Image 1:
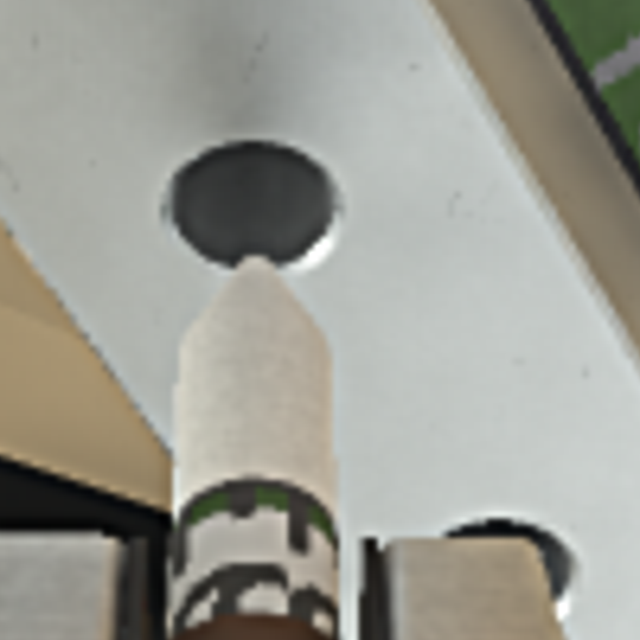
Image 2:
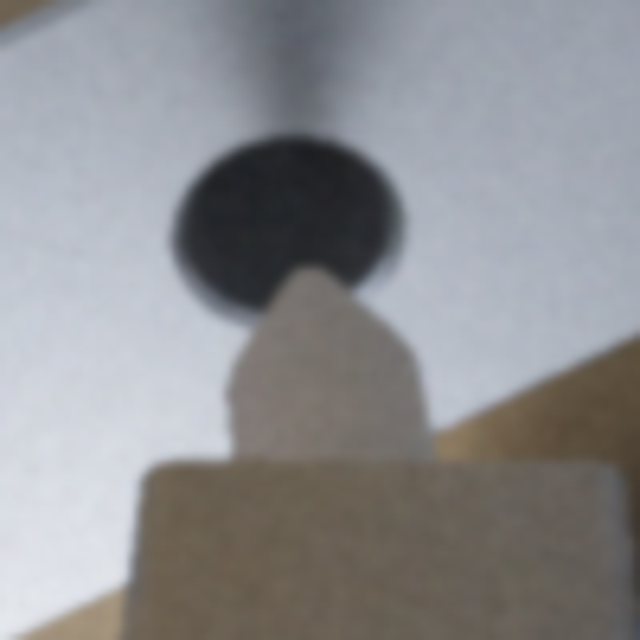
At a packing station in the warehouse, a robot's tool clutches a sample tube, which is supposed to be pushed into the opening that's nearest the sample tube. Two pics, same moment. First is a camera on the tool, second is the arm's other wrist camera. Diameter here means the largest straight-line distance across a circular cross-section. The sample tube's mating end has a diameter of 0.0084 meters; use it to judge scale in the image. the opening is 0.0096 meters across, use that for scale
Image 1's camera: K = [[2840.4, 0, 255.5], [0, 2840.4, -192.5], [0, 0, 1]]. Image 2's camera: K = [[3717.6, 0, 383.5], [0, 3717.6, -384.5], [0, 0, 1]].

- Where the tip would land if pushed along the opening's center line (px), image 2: (301,230)
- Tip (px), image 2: (309,287)
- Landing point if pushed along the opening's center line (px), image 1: (255,220)
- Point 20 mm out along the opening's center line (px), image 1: (250,456)
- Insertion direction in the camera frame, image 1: [0.01, -0.51, 0.86]
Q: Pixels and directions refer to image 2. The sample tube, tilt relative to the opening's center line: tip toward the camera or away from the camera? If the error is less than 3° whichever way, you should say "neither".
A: neither
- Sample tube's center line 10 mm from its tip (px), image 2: (329,425)
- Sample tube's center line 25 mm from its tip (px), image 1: (254,599)
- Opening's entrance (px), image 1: (252,213)
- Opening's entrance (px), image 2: (288,234)
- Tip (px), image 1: (255,270)
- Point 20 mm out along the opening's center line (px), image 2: (327,516)
